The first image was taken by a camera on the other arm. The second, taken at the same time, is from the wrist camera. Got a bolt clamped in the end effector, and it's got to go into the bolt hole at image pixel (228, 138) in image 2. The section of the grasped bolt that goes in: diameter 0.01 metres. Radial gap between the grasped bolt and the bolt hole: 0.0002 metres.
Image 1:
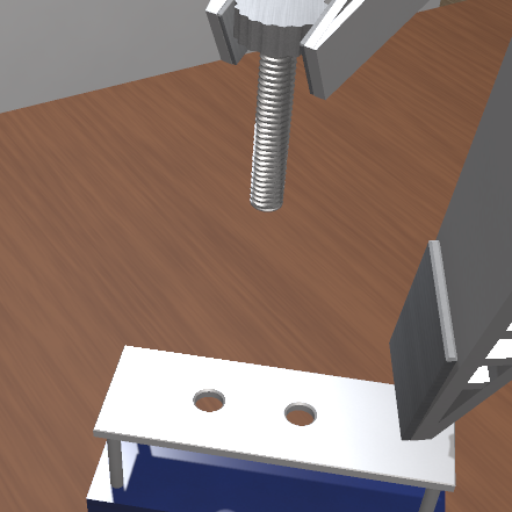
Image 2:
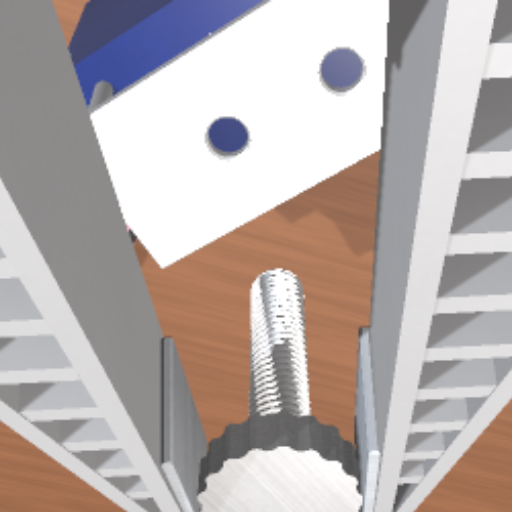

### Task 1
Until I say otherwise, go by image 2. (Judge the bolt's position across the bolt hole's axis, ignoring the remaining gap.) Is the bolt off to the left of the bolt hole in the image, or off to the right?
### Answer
It's off to the right.

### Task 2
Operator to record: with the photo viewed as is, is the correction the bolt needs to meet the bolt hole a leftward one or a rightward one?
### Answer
Leftward

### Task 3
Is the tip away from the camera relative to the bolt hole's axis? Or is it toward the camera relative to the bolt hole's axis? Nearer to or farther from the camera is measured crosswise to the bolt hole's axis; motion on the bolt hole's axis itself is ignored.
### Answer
Toward

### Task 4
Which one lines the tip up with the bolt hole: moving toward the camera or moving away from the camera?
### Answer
Away

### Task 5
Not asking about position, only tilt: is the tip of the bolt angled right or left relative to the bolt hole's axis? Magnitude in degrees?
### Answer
0°
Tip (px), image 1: (266, 203)
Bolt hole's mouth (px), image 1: (209, 400)
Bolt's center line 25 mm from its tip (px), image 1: (272, 125)
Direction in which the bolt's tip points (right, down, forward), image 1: [-0.04, 0.69, 0.72]
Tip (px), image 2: (277, 290)
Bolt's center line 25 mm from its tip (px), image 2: (278, 372)
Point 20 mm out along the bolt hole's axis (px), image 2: (225, 174)
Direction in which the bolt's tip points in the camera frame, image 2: [-0.05, -0.70, 0.71]
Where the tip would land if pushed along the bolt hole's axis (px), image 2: (274, 105)
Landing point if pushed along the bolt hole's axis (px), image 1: (249, 403)
